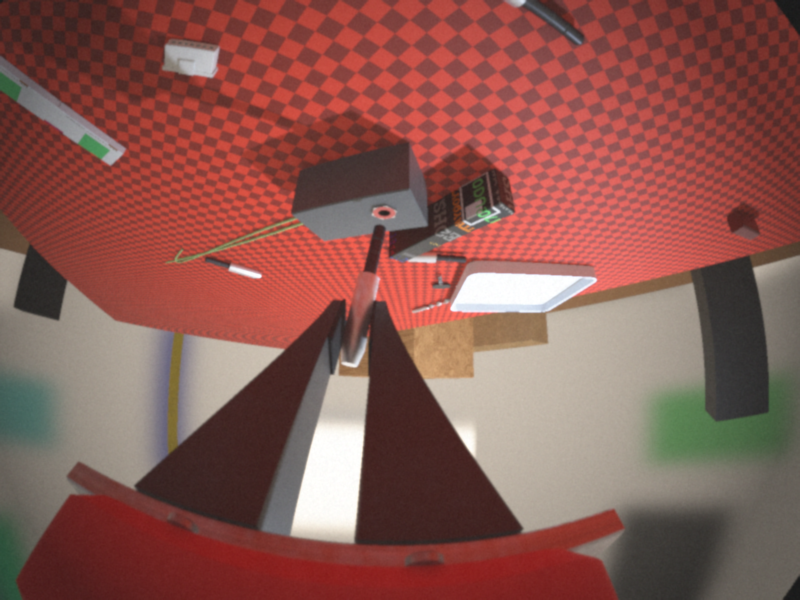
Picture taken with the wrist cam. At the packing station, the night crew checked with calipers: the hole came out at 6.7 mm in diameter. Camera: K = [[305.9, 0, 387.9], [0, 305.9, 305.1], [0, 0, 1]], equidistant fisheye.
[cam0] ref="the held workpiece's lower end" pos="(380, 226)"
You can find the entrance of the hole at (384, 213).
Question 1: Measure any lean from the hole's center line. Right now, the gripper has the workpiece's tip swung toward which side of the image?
Right
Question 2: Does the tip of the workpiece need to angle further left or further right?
Further left
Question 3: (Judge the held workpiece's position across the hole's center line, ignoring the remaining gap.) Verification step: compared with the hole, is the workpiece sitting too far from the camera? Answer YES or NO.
NO
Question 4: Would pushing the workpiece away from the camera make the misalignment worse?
No
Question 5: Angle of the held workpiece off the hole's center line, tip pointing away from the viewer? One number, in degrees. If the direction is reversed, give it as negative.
8
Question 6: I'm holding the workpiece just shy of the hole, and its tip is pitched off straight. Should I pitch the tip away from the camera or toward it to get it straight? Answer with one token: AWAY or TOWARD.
TOWARD
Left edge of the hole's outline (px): (377, 212)
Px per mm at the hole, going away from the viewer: 1.0
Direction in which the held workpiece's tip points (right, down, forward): [0.17, -0.91, 0.39]
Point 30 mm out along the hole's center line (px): (382, 264)
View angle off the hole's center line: 58°
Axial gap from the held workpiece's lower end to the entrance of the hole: 10.3 mm
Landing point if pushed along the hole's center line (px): (381, 210)
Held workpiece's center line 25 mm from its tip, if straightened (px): (378, 272)
